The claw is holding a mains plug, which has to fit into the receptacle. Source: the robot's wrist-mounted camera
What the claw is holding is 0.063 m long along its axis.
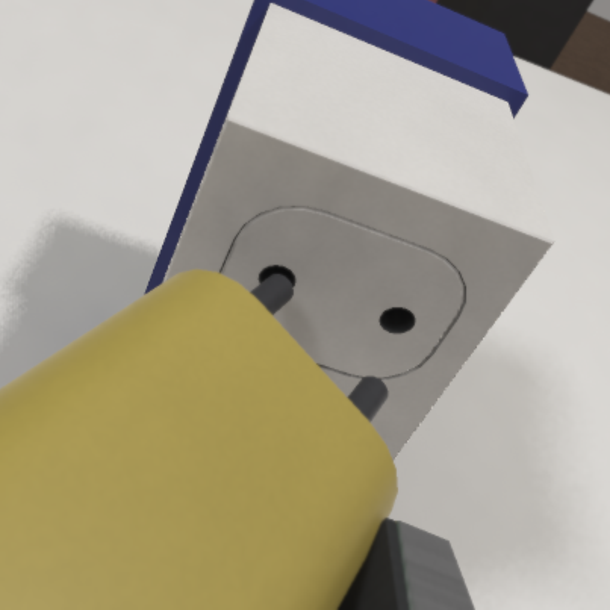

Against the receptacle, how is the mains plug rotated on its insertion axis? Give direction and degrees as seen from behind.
Clockwise 13.4°
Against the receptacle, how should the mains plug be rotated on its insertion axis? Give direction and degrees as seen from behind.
Anticlockwise 13.4°
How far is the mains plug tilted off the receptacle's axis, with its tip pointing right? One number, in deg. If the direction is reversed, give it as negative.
25.2
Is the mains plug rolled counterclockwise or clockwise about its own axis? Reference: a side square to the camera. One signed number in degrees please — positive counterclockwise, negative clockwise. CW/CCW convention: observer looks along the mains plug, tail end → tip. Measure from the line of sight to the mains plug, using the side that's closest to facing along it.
-3.1
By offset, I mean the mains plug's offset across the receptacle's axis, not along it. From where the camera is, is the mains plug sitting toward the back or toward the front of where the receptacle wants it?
back
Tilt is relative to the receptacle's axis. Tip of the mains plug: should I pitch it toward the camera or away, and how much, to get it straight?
Toward, 11.0°
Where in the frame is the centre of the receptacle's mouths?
[338, 300]
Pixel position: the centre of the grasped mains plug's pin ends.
[328, 336]
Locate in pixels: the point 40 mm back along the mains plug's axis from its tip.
[123, 553]
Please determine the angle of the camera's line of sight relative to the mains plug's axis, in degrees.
41.9°
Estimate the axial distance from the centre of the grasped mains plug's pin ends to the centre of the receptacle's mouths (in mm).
6.1 mm
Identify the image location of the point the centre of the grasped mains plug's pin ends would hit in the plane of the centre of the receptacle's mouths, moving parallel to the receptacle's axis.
[330, 306]
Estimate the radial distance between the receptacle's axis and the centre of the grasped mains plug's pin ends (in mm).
1.6 mm
